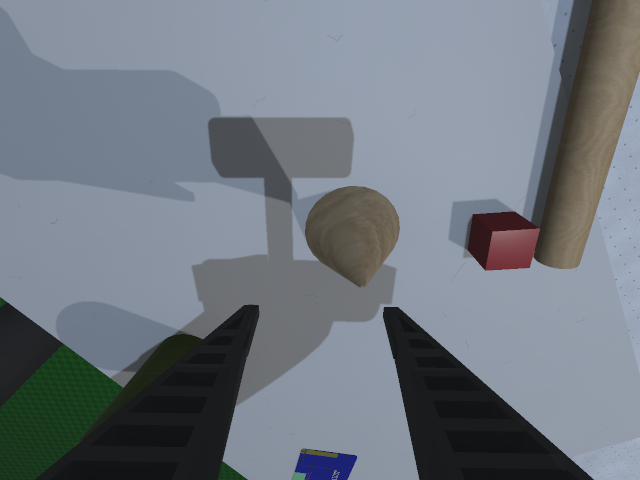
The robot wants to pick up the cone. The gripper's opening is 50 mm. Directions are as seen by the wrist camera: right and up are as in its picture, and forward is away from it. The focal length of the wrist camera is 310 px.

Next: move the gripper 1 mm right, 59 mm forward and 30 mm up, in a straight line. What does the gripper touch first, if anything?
The cone

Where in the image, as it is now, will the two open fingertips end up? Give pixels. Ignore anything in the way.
(280, 237) and (364, 238)

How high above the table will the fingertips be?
6 mm
